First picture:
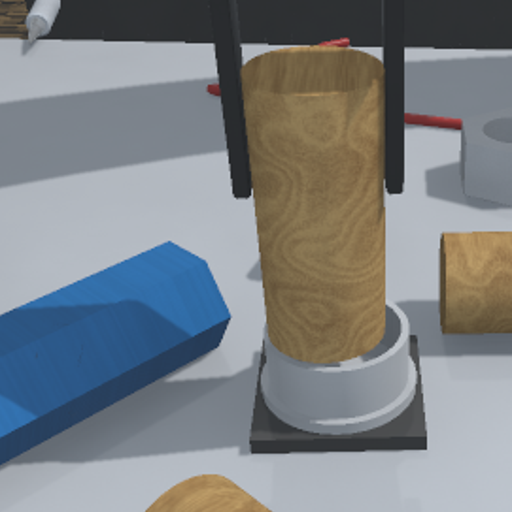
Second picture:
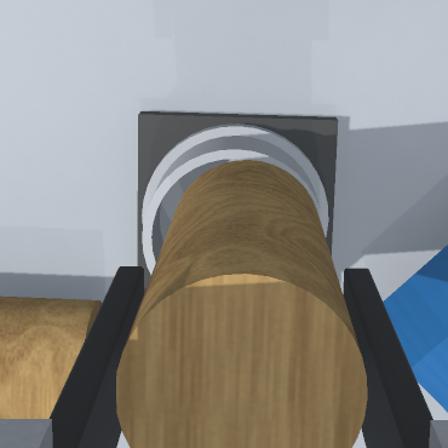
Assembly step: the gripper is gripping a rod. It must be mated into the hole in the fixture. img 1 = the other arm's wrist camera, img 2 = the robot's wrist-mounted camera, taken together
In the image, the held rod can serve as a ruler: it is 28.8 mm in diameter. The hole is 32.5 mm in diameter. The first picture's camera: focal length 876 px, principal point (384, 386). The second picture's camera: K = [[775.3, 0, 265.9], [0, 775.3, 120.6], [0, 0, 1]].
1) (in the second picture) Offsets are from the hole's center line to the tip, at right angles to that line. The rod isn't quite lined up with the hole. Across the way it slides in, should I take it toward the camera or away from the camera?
away
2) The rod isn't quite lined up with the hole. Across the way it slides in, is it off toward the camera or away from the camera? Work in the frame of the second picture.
toward
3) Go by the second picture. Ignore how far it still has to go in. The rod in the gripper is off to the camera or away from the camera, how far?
To the camera, 2.0 mm.
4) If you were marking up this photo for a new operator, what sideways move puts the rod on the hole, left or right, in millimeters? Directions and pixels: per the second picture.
Left, 2.4 mm
